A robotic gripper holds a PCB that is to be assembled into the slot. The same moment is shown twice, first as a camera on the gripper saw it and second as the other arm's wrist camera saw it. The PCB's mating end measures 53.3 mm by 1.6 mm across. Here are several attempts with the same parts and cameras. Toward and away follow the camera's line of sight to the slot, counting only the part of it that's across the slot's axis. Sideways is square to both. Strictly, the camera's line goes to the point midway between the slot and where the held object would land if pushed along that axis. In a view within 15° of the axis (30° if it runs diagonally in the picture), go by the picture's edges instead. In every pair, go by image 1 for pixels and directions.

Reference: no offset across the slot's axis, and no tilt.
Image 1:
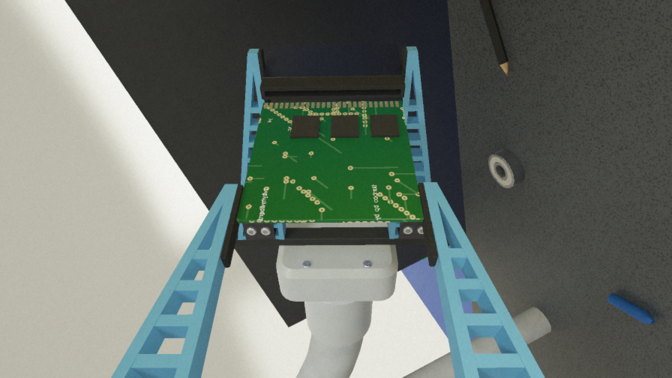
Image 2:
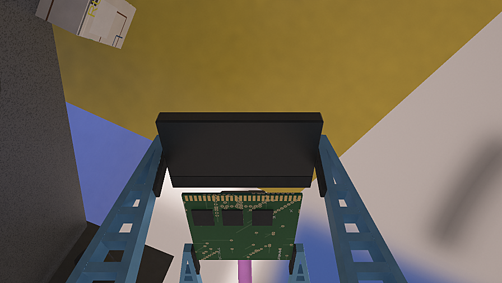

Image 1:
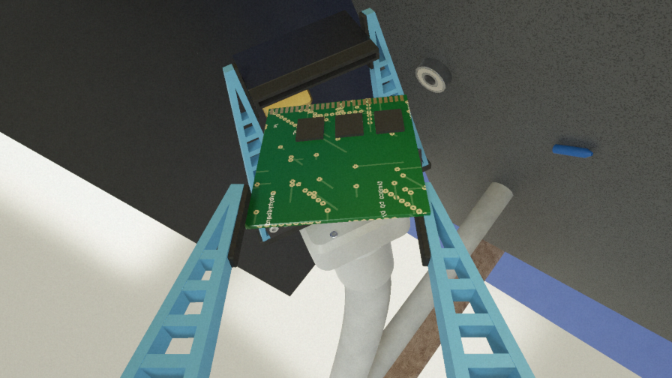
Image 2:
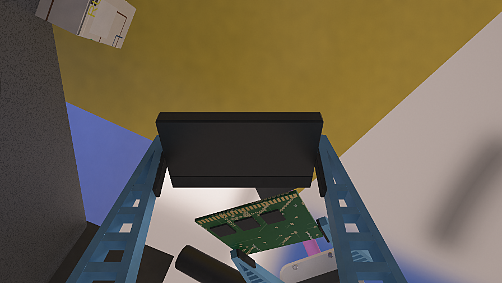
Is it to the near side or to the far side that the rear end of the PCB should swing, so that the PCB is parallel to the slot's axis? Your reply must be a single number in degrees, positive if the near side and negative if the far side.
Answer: -16

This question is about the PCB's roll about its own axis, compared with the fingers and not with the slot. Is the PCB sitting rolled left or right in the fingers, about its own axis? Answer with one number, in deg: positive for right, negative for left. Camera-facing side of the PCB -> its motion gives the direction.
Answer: -6

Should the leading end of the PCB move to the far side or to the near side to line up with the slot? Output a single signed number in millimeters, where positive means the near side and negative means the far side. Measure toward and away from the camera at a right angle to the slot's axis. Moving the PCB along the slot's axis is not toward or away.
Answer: -3

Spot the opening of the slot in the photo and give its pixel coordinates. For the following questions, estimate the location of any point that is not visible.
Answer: (318,79)

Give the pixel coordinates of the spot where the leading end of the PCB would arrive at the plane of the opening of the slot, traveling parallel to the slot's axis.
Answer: (317,74)

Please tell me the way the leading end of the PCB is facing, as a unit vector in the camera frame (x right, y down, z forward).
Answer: [0.01, -0.74, 0.68]

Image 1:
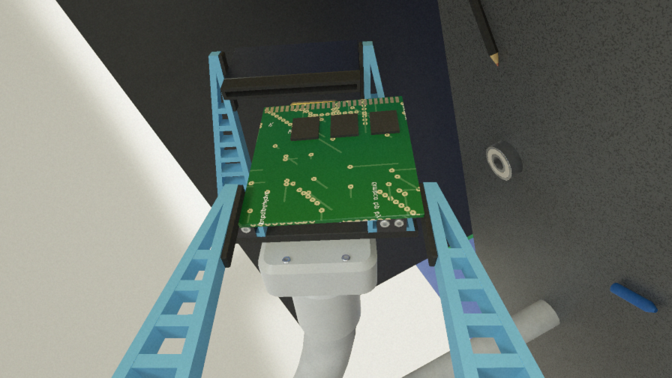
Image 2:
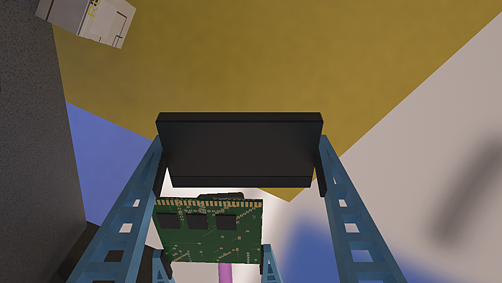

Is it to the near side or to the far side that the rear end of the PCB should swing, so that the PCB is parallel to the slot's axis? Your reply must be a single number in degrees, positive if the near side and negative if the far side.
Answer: 0

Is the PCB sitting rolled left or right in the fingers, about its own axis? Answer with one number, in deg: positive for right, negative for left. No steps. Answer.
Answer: -5

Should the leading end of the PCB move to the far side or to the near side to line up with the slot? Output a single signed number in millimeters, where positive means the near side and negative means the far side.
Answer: -4

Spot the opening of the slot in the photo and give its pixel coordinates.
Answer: (290,90)

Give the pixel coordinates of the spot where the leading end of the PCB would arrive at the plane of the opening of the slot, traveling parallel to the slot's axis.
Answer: (332,87)

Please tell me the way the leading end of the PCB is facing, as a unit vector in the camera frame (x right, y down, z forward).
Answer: [0.01, -0.74, 0.68]

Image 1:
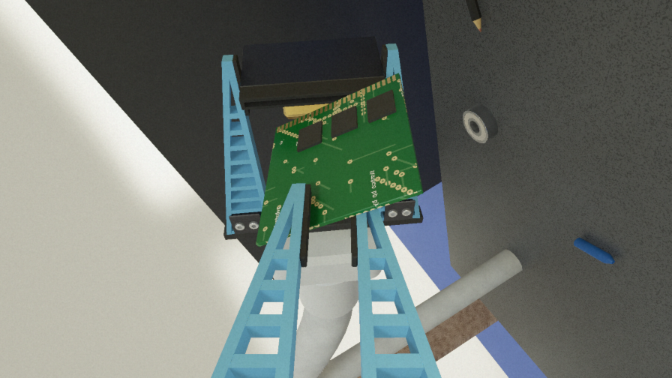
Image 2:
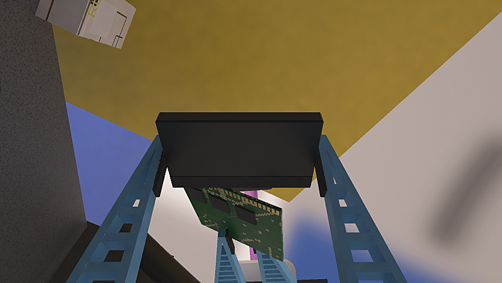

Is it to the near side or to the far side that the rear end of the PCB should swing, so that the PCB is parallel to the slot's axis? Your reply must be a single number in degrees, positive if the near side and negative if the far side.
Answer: -8

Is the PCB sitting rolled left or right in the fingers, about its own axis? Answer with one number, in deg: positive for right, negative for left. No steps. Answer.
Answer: -27

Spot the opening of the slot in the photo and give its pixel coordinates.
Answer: (314,99)

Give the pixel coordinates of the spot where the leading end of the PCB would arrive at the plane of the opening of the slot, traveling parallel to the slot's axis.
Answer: (333,98)

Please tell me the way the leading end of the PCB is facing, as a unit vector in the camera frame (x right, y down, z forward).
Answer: [0.01, -0.74, 0.68]

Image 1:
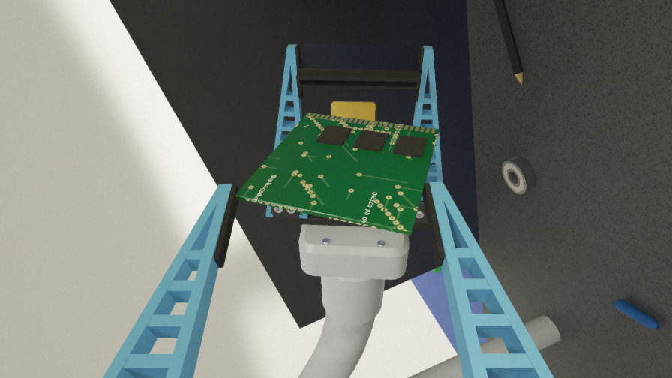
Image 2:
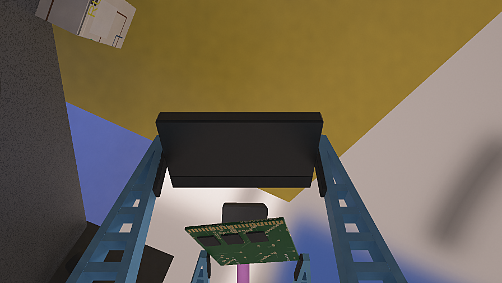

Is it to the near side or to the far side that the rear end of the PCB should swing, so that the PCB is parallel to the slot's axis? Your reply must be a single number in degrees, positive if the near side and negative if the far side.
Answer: -8

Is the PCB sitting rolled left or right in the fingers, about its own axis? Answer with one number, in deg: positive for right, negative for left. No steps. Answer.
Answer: -1

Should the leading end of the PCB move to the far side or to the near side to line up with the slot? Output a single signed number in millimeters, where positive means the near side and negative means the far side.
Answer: -4

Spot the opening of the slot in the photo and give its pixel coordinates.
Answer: (357,83)

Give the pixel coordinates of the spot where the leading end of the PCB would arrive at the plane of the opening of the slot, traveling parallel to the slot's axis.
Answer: (370,76)

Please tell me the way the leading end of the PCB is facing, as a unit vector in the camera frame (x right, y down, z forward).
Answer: [0.33, -0.58, 0.74]

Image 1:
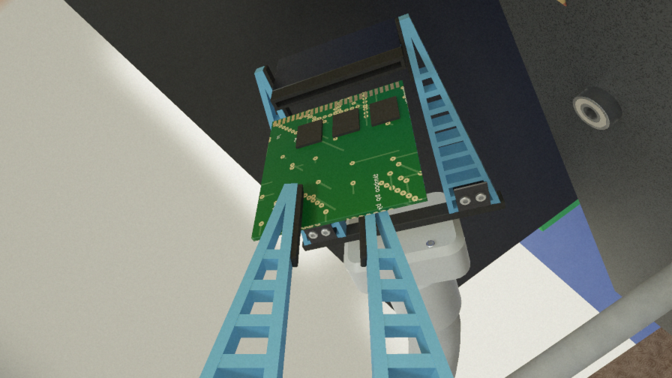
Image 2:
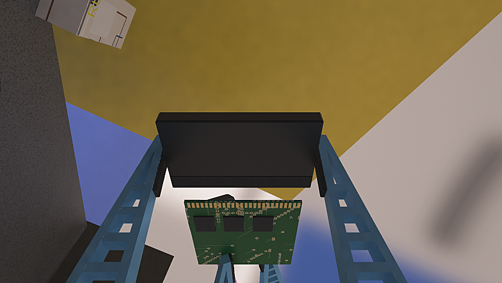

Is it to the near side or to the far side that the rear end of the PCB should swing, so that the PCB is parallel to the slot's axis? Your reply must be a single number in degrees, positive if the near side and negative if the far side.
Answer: 0

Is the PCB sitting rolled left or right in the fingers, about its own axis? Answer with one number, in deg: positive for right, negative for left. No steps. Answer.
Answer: -20

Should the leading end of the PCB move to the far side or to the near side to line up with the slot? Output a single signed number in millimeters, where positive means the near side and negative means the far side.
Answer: 0

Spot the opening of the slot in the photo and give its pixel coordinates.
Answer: (335,85)

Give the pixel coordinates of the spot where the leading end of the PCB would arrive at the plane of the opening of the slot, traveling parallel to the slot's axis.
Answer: (335,85)

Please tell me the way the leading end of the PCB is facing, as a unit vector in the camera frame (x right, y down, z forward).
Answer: [0.00, -0.74, 0.68]
